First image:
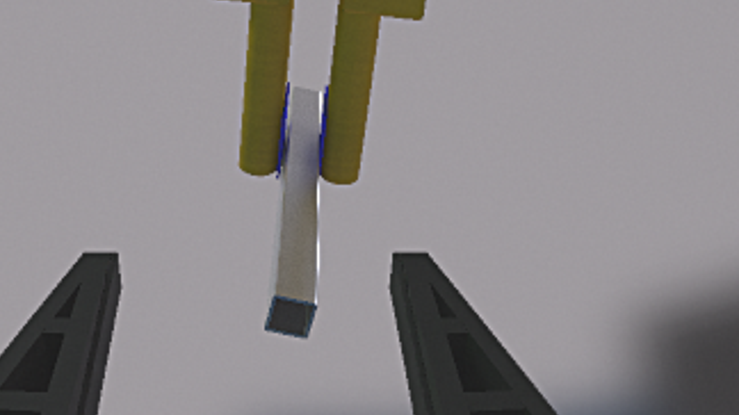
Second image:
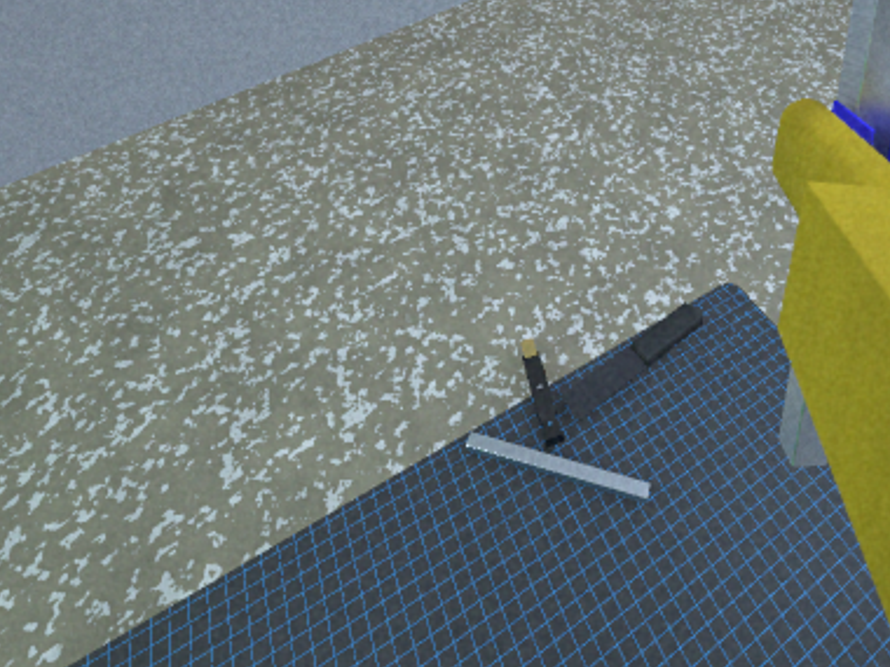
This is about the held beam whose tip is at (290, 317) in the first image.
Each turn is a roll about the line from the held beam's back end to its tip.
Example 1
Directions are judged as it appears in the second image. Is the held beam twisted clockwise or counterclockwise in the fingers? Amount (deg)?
counterclockwise, 7.8°
